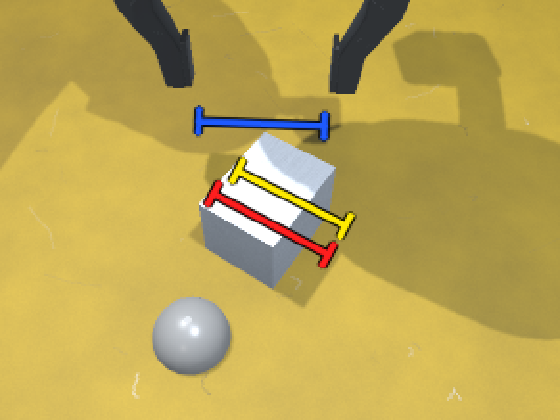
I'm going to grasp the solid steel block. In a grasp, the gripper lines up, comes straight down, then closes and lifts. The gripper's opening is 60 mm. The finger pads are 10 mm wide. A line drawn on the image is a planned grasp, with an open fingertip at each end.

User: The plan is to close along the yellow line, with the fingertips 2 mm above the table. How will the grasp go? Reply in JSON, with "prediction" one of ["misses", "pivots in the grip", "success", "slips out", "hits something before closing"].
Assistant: {"prediction": "success"}
